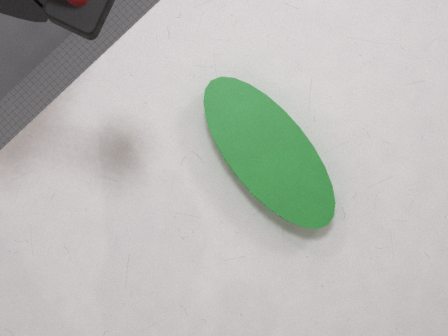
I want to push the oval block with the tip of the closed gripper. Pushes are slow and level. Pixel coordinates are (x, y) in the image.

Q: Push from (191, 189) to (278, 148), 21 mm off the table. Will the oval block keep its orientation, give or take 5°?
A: Yes
